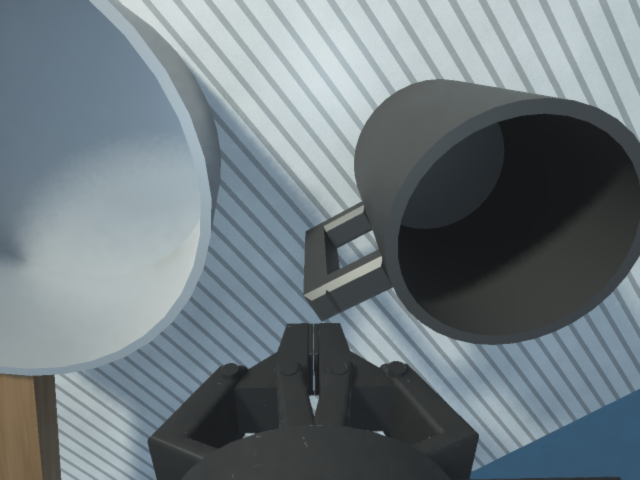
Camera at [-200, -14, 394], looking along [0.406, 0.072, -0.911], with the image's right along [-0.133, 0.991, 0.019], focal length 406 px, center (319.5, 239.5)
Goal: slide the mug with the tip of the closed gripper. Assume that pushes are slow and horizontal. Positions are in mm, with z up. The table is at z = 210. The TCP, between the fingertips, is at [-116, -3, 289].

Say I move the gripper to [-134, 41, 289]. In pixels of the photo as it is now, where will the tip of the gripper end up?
[462, 311]

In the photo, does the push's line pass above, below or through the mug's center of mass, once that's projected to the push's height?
Below it

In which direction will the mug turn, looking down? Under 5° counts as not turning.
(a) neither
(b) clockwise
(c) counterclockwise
c
